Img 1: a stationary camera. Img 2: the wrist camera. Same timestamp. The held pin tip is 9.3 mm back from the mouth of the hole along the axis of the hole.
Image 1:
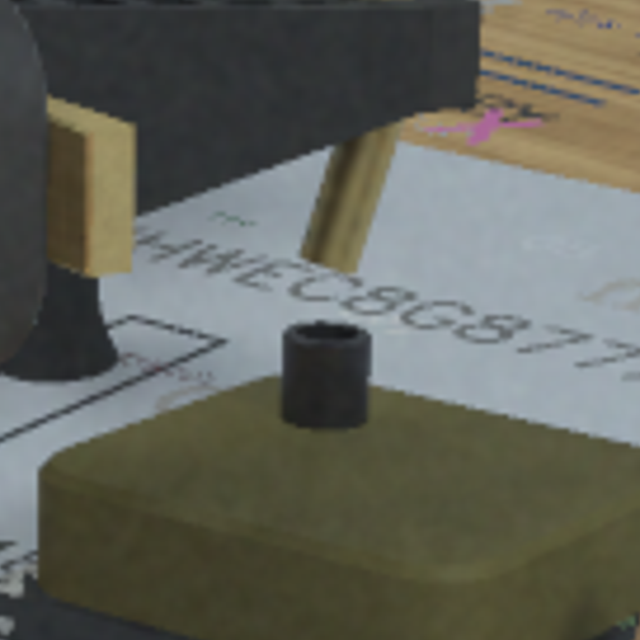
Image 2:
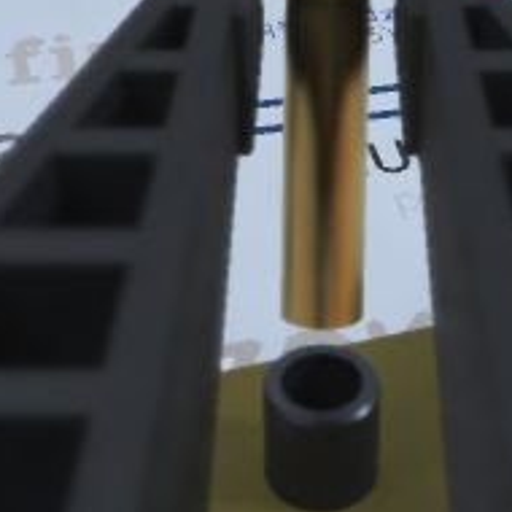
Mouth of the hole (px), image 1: [327, 332]
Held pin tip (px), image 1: [326, 266]
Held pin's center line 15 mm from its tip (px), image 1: [360, 161]
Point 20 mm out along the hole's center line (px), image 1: [333, 189]
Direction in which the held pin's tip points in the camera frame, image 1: [-0.31, 0.95, 0.08]
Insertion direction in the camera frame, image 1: [-0.06, 0.95, 0.29]
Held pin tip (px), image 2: [321, 314]
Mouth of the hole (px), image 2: [321, 381]
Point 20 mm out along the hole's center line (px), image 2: [321, 223]
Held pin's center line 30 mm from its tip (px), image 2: [327, 16]
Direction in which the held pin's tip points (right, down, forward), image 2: [-0.02, 0.99, 0.15]
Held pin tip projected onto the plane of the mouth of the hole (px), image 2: [322, 385]
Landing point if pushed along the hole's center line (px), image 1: [324, 332]
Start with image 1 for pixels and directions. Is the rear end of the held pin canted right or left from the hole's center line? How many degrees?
Right, 15 degrees
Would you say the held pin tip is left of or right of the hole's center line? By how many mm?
Left, 0.4 mm
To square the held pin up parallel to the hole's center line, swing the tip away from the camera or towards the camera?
Away
